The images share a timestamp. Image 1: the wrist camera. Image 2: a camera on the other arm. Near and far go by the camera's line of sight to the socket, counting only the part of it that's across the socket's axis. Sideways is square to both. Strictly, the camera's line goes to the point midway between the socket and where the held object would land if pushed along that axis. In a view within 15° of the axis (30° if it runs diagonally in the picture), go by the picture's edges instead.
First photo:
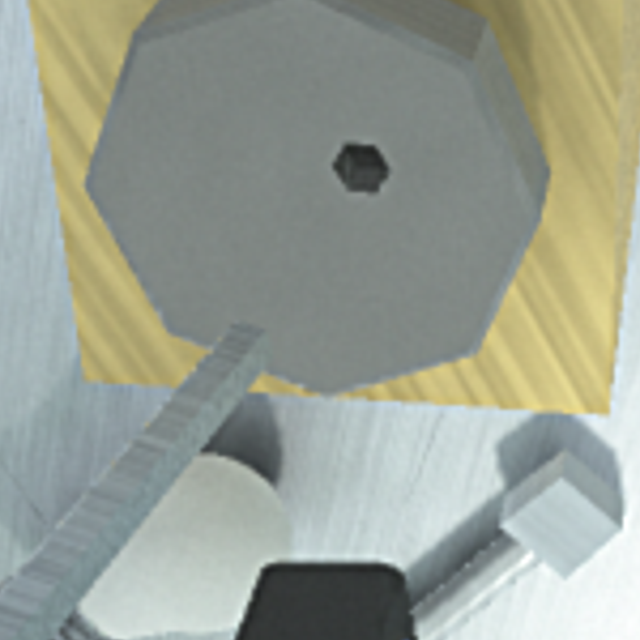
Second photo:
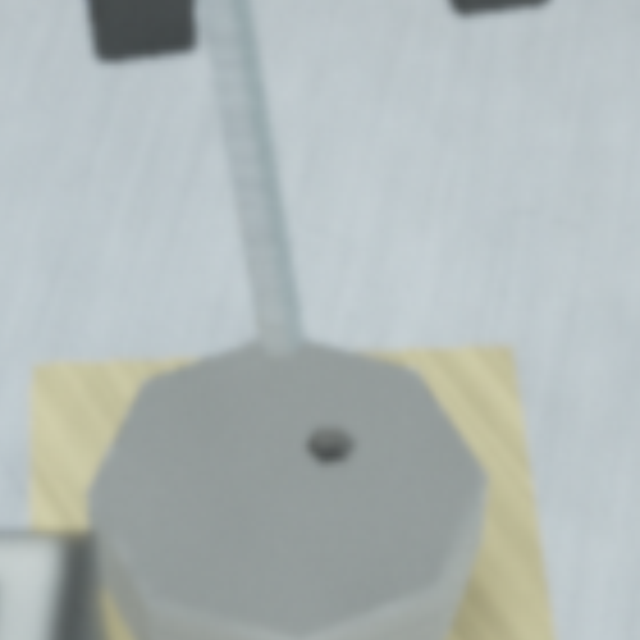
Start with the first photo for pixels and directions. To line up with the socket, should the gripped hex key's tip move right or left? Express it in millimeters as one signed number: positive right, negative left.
2.4

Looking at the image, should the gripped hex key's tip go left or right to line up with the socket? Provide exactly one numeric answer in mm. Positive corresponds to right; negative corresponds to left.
2.4

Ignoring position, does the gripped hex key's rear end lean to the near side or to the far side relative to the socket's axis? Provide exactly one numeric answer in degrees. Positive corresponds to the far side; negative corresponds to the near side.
0

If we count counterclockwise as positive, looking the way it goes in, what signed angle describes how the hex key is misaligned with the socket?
-14°

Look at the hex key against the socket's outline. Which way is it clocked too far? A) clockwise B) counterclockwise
A

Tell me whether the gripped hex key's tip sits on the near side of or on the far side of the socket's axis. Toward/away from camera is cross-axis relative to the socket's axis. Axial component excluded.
Far side
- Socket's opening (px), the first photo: (361, 168)
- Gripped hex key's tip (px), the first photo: (248, 345)
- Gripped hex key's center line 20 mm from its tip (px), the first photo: (143, 472)
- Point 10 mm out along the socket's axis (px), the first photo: (340, 219)
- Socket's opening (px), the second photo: (330, 445)
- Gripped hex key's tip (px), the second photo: (282, 341)
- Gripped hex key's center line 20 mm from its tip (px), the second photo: (254, 172)
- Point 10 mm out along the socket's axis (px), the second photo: (333, 375)
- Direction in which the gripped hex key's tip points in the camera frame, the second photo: [0.08, 0.72, 0.69]
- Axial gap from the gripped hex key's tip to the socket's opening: 21.3 mm
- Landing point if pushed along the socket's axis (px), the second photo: (280, 492)
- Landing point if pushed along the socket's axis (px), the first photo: (303, 223)

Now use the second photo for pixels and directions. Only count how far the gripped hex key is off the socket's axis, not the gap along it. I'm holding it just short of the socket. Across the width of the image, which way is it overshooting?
To the left.
